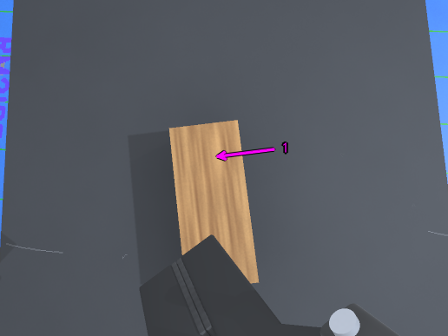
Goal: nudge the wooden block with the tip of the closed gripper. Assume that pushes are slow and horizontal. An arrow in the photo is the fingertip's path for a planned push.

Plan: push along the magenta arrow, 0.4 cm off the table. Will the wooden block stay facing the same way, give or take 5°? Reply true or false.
false
